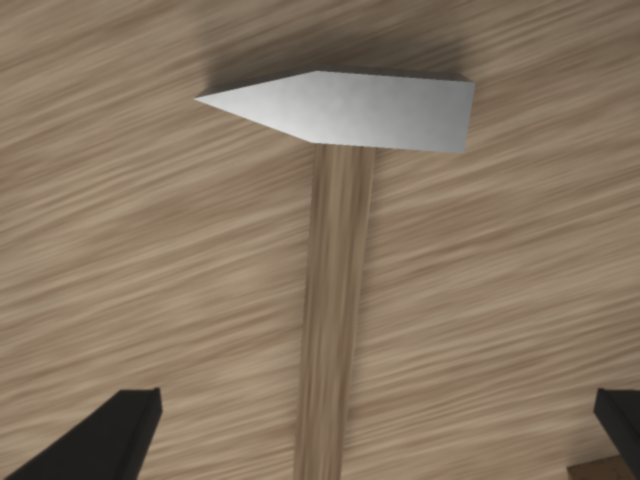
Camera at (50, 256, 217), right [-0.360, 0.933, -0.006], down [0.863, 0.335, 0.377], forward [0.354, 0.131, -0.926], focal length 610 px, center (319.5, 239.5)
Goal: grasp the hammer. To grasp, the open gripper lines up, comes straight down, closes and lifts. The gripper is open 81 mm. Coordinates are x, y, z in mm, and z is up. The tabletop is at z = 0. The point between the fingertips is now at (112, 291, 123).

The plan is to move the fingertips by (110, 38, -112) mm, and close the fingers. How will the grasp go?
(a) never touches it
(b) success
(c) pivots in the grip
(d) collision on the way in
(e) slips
c

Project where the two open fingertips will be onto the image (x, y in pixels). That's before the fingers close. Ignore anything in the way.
(243, 461) and (432, 461)

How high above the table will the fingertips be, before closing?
11 mm
